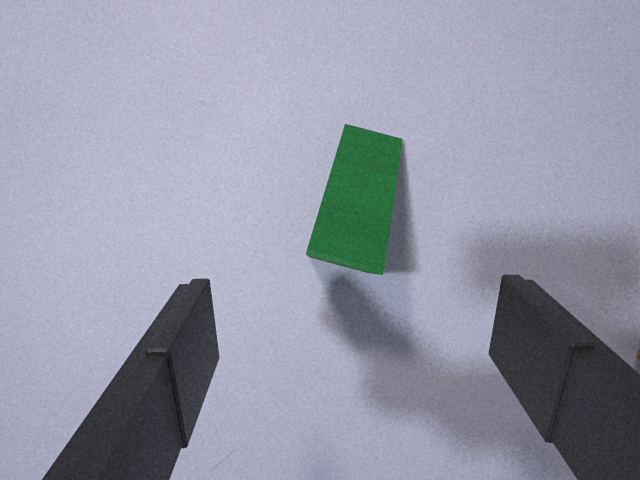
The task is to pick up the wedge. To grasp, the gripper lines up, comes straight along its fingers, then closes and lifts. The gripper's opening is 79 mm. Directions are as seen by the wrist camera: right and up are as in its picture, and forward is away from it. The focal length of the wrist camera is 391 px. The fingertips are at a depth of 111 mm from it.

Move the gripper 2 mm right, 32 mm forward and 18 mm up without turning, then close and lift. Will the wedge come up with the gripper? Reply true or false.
false
